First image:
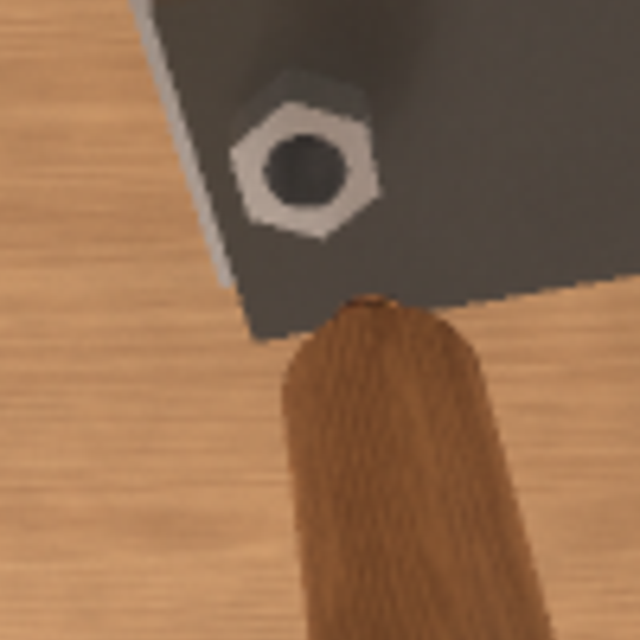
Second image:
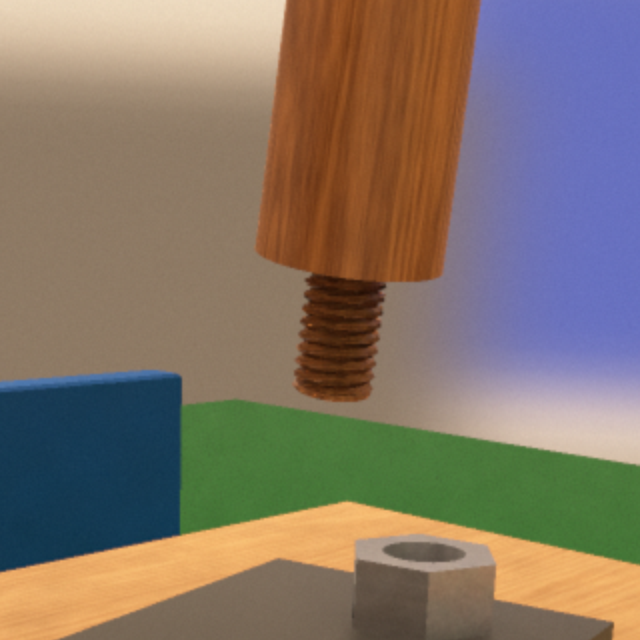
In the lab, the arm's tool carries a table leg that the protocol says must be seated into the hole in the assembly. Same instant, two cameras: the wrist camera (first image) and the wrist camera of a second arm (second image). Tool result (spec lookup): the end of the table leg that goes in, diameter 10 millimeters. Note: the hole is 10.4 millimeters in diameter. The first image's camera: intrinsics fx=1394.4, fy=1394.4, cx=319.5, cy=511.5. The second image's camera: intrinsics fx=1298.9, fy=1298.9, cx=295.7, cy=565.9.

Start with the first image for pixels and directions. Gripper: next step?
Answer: Swing the table leg's tail end 3° to the left and 10° further from the camera, pivoting on its tip. Shift the table leg 7.6 mm to the left and 9.8 mm nearer to the camera. Then guide it straight in.
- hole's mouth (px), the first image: x=305, y=172
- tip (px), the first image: x=370, y=330
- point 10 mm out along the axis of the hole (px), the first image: x=304, y=216
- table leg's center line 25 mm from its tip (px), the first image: x=391, y=439
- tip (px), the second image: x=331, y=390
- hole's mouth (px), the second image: x=423, y=551
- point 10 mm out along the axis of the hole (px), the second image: x=428, y=473
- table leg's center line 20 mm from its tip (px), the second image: x=353, y=225
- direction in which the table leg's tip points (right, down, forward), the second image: [-0.12, 0.91, 0.41]
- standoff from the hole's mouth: 19.7 mm
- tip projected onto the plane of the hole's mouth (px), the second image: x=325, y=546
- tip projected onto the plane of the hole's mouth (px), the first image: x=366, y=239

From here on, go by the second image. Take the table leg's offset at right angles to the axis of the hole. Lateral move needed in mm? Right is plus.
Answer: 12.4 mm

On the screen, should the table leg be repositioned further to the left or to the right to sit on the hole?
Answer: It should be repositioned further to the right.

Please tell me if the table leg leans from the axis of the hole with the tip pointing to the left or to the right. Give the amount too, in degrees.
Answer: 5° left

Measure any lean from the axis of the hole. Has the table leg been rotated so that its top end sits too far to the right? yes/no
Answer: yes
